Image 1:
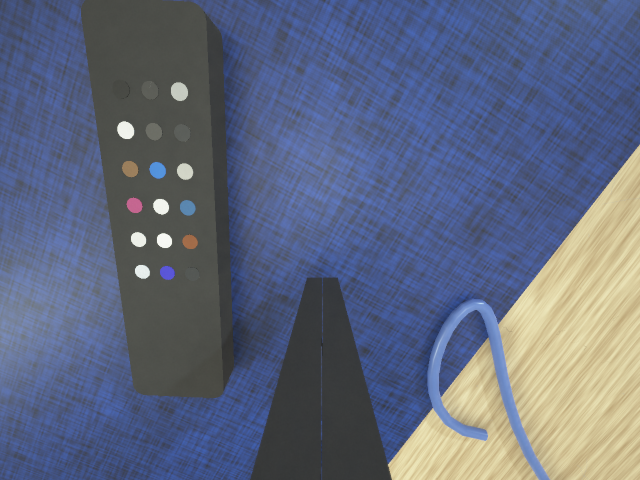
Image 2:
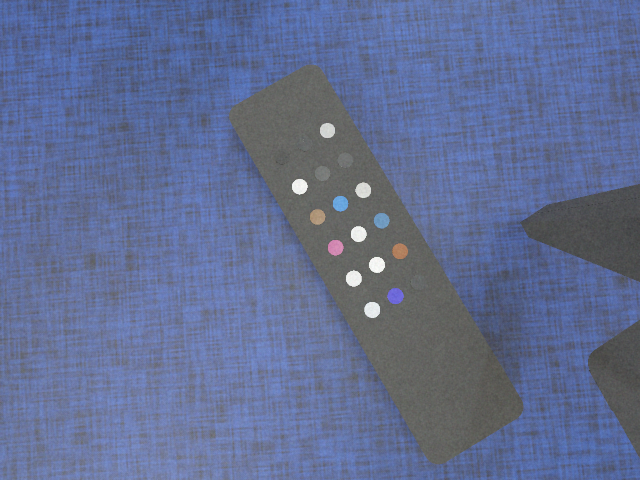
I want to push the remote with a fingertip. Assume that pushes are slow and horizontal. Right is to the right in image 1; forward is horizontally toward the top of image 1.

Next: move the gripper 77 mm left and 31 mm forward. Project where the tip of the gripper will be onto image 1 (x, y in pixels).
[162, 222]

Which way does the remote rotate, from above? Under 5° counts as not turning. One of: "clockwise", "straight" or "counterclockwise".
straight

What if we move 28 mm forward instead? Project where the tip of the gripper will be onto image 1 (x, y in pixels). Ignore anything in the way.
[322, 228]
